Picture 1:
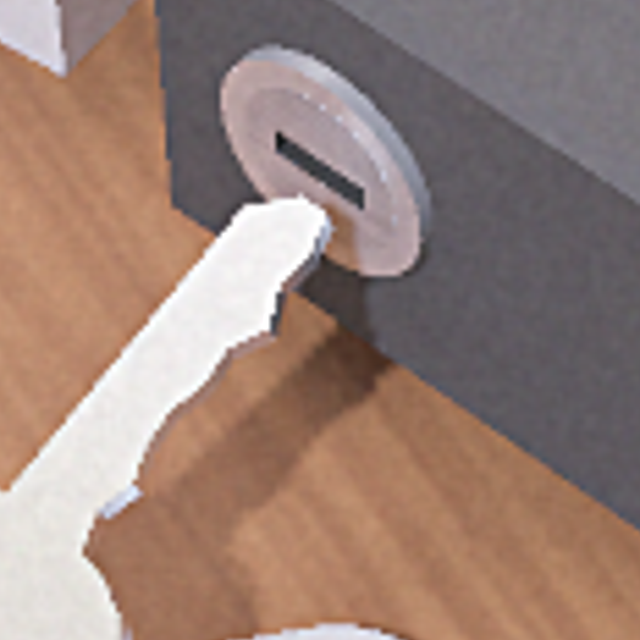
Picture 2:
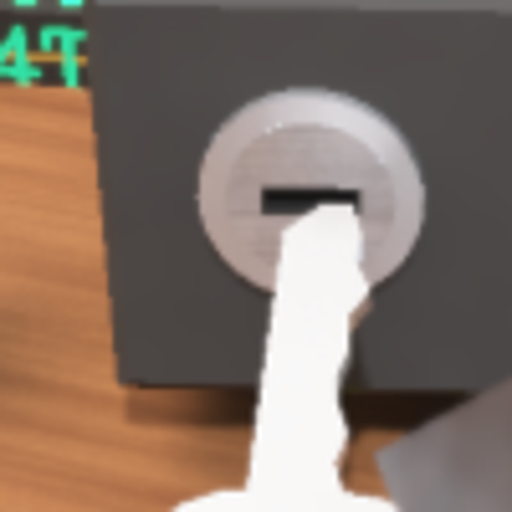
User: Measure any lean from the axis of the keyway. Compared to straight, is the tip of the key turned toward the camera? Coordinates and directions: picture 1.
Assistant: Yes

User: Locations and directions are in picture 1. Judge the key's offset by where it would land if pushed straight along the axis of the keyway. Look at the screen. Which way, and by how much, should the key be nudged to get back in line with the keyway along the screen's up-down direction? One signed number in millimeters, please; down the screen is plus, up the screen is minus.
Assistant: -1.9 mm

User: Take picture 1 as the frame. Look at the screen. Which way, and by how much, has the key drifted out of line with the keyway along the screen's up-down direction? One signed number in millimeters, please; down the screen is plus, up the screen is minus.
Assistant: +1.9 mm

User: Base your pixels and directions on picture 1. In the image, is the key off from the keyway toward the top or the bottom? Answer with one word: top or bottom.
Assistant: bottom

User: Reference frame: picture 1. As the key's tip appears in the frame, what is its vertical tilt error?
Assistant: Tip tilted up

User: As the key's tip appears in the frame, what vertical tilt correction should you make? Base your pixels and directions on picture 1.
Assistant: Tip tilted down

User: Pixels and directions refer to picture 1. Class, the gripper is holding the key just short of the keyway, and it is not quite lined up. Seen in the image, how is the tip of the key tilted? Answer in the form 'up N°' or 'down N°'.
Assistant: up 7.3°

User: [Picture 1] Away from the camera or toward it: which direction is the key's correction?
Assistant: Away from the camera.

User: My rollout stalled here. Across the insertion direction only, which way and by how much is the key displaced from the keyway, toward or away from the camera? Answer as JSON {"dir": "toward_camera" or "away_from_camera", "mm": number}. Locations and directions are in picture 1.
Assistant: {"dir": "toward_camera", "mm": 1.6}
